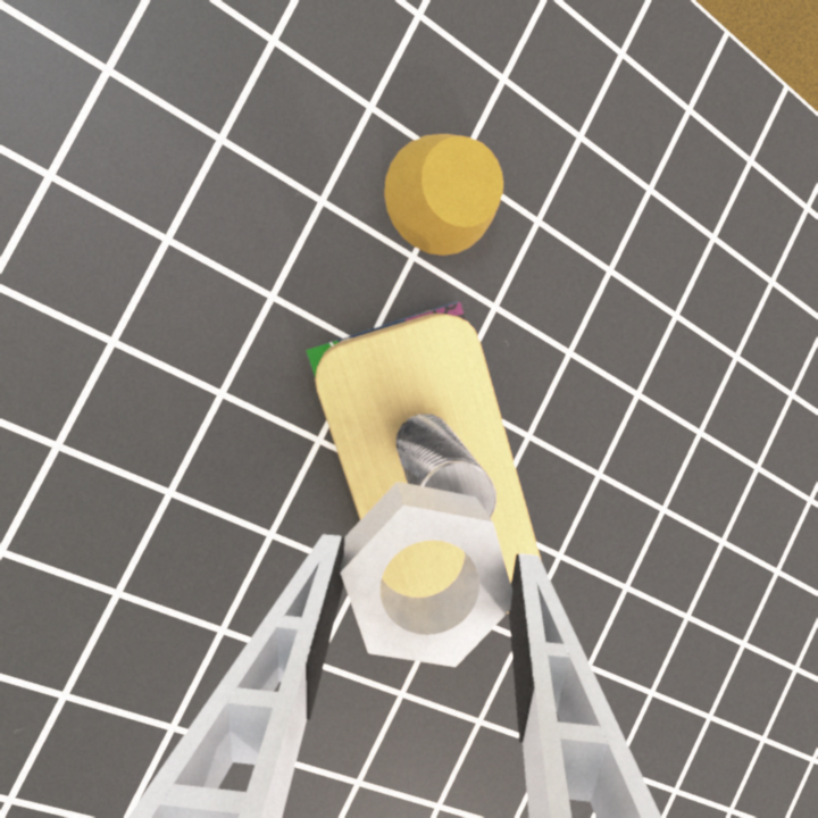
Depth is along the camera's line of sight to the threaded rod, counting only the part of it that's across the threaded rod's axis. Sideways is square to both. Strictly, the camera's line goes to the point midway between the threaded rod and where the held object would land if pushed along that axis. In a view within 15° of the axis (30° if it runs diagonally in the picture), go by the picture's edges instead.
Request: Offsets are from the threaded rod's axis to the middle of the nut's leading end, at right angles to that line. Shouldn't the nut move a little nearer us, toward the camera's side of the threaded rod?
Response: Yes

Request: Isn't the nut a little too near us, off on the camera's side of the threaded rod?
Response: No

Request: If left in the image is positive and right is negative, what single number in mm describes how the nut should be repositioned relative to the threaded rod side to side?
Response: -12.9 mm

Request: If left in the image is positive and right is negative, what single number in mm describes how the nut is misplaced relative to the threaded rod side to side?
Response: +12.9 mm

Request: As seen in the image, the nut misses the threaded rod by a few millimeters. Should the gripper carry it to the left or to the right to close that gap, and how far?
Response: To the right, 12.9 mm
